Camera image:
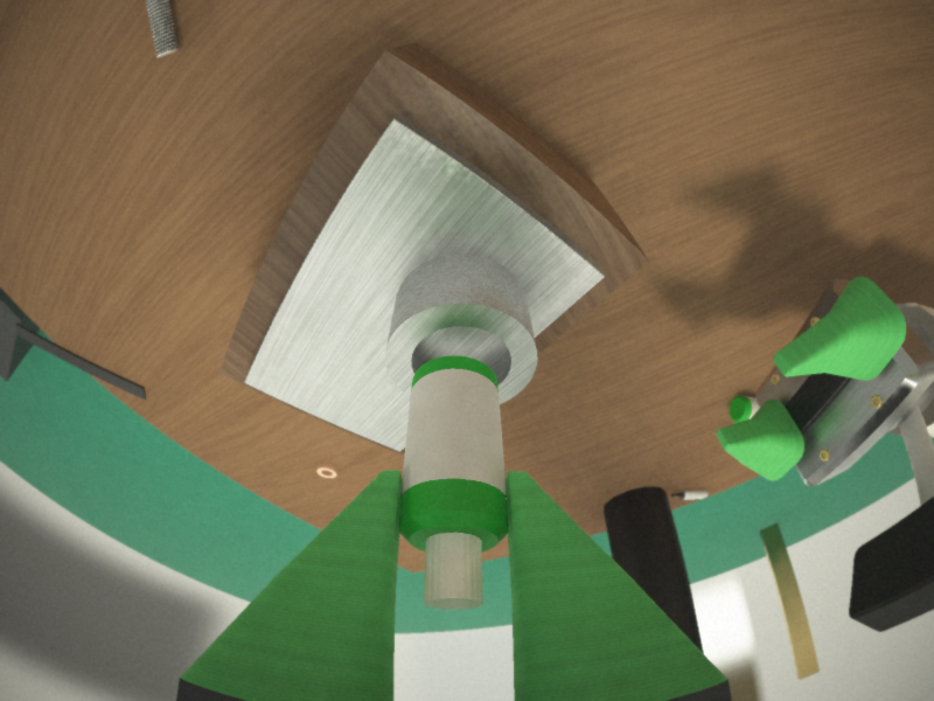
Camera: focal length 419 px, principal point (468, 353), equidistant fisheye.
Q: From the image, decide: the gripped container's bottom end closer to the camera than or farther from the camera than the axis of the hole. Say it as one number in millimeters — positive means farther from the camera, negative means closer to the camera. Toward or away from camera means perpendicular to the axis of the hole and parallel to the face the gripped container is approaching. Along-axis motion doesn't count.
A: 0.2
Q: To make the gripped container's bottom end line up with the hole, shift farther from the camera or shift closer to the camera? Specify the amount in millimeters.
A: 0.2 mm closer
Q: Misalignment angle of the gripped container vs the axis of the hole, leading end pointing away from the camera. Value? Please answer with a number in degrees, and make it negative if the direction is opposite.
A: 0
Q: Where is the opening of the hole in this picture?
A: (461, 364)
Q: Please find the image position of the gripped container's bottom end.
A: (454, 380)
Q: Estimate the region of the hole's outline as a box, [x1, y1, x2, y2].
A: [411, 326, 511, 396]
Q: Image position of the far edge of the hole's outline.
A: (461, 396)
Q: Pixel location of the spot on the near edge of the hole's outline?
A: (461, 326)
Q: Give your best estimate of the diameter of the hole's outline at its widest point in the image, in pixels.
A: 100
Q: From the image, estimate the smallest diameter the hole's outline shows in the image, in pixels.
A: 71
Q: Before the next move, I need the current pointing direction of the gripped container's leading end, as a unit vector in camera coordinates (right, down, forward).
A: [-0.01, -0.69, 0.72]
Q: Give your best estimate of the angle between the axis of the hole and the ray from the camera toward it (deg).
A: 45
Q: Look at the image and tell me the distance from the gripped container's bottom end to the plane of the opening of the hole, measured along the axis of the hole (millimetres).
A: 5.1
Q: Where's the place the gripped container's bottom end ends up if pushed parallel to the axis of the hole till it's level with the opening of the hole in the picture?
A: (455, 365)
